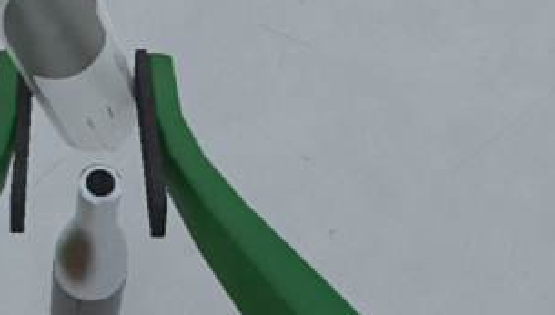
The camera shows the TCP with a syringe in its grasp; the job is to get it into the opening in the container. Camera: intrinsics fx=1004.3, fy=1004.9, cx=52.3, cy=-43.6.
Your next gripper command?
Swing the syringe's rear end 14° right and 10° away from the camera, pivoting on its lower end. Shift the syringe 1 mm left and 2 mm towards the camera. Then slide it straight in.
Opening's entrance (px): (100, 182)
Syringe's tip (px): (112, 142)
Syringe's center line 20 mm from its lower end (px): (88, 94)
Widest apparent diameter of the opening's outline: 31 px
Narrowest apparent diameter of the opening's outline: 27 px
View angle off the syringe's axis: 24°
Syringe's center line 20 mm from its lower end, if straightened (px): (121, 77)
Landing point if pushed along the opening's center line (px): (108, 175)
